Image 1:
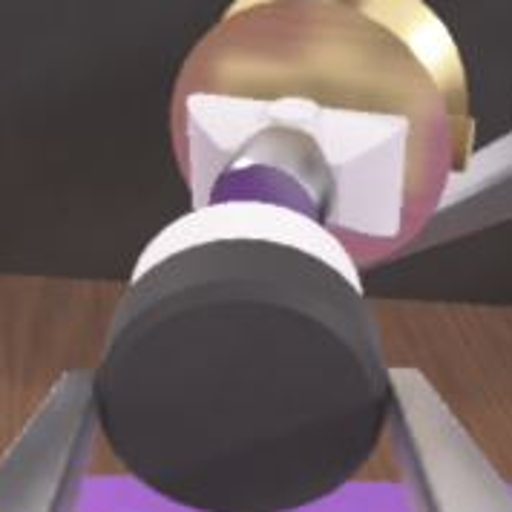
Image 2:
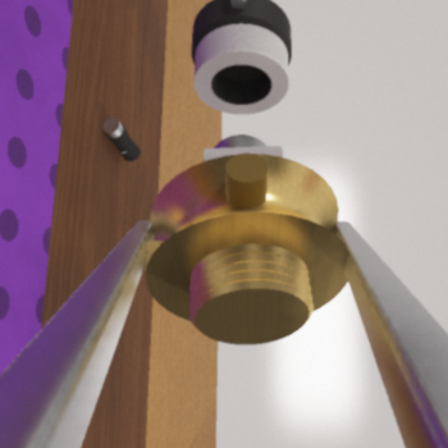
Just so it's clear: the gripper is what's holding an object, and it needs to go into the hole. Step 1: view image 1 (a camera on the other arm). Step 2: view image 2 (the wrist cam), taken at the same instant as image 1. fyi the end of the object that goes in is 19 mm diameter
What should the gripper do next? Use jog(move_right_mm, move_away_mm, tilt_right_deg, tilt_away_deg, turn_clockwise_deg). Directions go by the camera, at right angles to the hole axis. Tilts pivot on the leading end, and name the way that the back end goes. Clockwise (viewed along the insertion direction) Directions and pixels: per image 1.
jog(-2.3, -0.2, -16, 4, 0)
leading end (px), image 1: [263, 216]
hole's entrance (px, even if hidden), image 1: [245, 309]
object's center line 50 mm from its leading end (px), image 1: [337, 93]
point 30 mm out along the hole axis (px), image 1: [249, 213]
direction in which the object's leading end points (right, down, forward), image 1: [-0.29, 0.60, -0.74]
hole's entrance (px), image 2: [241, 85]
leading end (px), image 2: [240, 157]
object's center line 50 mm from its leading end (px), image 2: [250, 296]
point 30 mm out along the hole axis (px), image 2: [241, 163]
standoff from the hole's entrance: 29.3 mm
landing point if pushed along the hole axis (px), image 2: [240, 81]
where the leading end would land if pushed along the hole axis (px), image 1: [262, 310]
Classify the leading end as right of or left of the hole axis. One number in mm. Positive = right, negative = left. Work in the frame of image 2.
-0.2
